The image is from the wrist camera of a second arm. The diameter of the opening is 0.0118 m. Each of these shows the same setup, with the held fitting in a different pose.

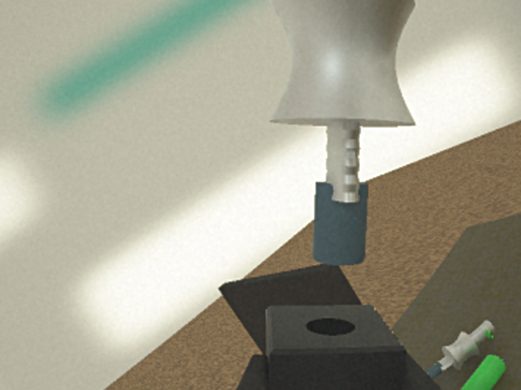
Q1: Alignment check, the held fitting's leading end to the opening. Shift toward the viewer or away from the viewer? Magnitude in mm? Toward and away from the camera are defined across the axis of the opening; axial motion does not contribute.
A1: 9 mm away
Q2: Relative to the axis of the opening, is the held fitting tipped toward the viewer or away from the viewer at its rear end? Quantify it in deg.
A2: 1° toward

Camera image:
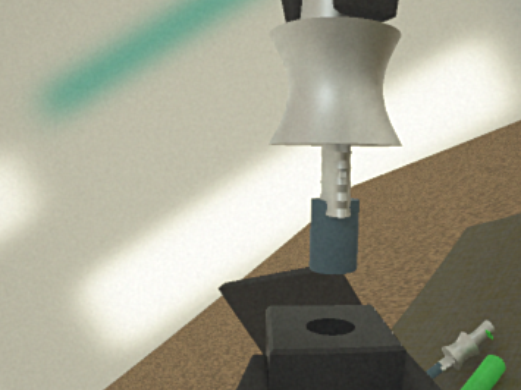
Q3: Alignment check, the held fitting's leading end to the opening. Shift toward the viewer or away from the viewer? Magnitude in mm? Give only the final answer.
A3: 0 mm
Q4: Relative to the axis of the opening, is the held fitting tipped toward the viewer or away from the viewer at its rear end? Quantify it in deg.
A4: 0°

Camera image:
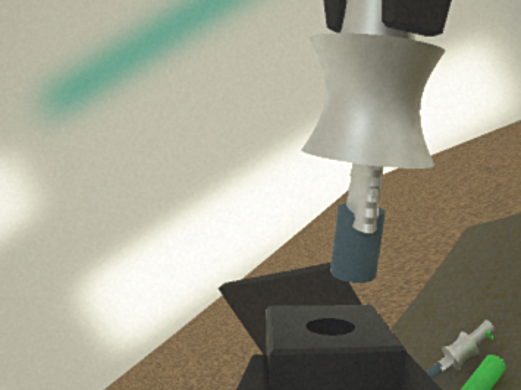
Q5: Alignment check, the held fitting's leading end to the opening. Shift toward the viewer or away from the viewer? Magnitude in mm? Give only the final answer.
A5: 4 mm toward
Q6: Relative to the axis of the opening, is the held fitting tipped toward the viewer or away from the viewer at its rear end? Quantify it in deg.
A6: 7° toward

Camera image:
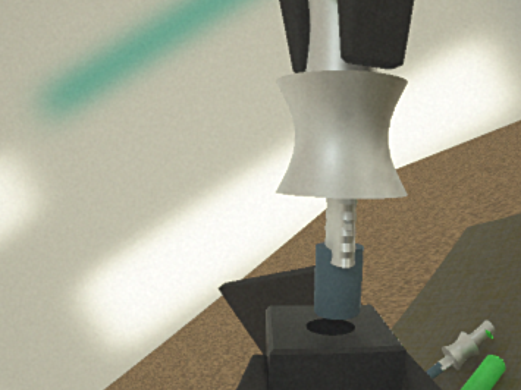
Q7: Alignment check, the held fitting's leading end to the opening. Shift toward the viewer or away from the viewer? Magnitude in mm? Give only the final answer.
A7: 1 mm toward
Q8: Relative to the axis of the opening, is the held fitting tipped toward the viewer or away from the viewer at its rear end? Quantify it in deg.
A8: 0°

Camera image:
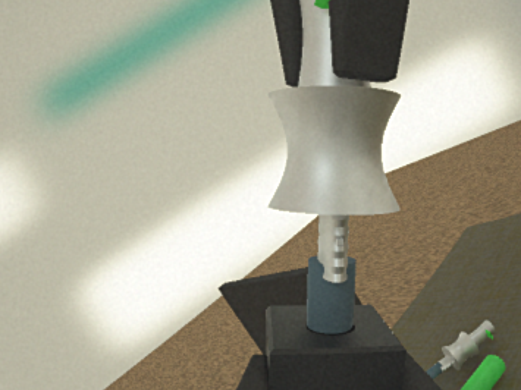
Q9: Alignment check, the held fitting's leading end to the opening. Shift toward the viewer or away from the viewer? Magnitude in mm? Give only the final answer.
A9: 0 mm
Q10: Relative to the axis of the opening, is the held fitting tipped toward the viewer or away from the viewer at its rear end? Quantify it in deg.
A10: 0°

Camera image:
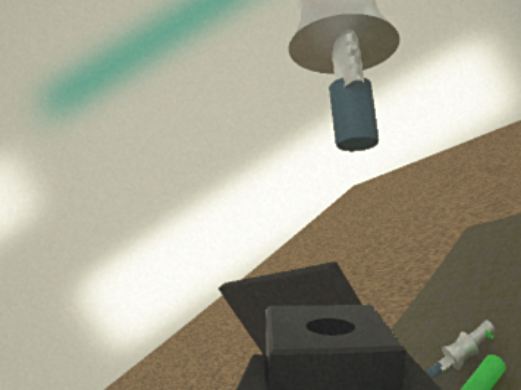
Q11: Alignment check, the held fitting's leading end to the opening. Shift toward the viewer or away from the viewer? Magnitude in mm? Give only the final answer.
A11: 10 mm toward
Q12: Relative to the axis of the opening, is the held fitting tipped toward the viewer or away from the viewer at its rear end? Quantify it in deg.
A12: 19° away

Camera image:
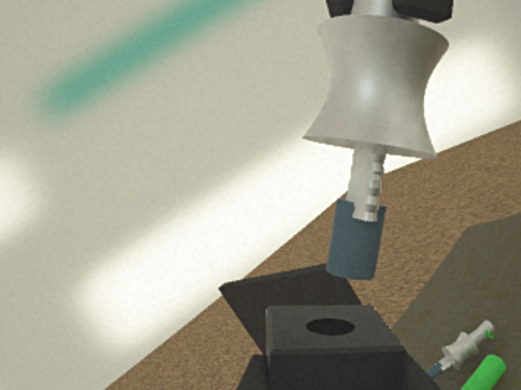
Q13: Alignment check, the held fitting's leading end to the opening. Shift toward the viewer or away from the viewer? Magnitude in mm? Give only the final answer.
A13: 3 mm away
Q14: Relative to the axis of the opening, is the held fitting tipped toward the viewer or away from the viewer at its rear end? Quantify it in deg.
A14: 2° away
